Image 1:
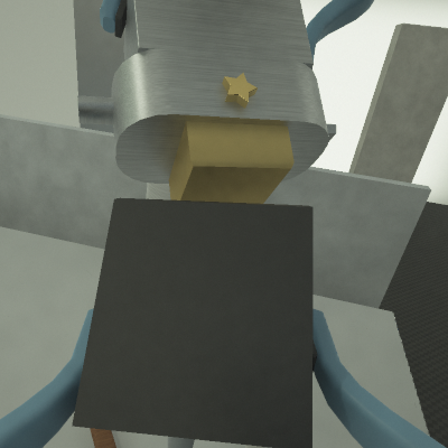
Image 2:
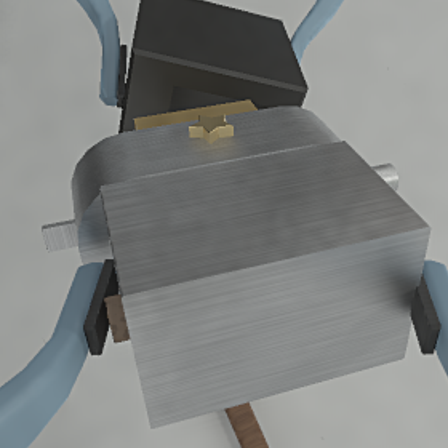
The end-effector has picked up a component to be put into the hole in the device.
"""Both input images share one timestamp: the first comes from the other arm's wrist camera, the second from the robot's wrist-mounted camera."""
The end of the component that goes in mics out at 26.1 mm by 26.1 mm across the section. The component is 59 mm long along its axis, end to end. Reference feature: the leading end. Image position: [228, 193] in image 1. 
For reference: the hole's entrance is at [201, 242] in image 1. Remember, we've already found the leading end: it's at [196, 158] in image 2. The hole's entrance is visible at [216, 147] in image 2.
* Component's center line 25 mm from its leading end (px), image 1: [217, 113]
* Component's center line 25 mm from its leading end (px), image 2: [225, 215]
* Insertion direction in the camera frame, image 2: [-0.08, -0.64, 0.76]
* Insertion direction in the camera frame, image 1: [-0.10, 0.94, -0.31]
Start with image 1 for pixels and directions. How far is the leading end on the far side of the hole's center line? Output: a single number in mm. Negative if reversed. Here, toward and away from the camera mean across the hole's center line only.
-3.8
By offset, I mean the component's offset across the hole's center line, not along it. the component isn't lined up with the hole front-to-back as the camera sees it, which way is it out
forward, toward the camera
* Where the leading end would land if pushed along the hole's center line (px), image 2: [195, 131]
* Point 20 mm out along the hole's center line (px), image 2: [220, 191]
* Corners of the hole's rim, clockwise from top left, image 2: [173, 85], [284, 109], [253, 199], [153, 181]
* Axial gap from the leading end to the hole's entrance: 13.2 mm
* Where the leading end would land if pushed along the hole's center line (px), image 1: [224, 237]
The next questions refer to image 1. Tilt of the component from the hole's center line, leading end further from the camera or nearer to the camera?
Further
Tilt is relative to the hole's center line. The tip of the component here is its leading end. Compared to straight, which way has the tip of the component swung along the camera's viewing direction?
Away from the camera
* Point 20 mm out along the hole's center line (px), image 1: [207, 178]
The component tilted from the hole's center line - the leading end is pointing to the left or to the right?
Right
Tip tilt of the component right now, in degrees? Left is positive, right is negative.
-11.7°
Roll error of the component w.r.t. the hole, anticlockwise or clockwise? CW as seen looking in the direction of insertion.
Anticlockwise
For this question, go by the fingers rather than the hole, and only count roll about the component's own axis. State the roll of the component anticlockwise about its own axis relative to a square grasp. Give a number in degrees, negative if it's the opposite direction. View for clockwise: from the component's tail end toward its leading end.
+0.6
